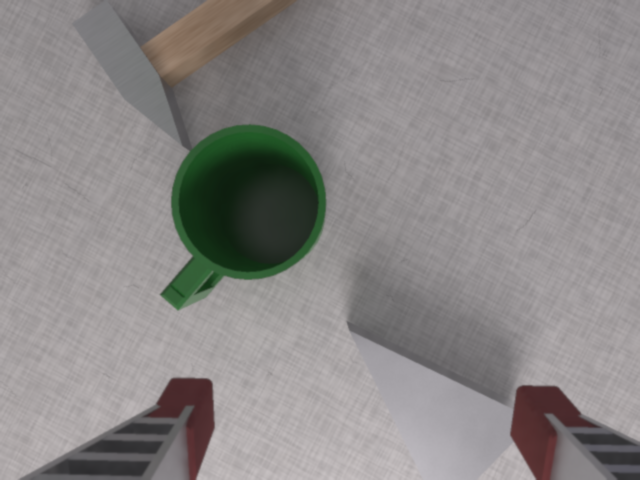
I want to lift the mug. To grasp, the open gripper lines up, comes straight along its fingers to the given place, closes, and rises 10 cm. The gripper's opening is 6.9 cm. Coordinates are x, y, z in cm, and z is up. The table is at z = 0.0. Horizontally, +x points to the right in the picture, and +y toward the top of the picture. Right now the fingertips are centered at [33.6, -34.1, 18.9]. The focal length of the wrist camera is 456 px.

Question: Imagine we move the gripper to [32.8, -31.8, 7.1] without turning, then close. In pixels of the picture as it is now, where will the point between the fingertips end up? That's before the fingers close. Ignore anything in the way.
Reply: [325, 272]

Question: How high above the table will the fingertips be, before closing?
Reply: 7.1 cm

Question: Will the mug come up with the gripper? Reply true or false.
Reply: false
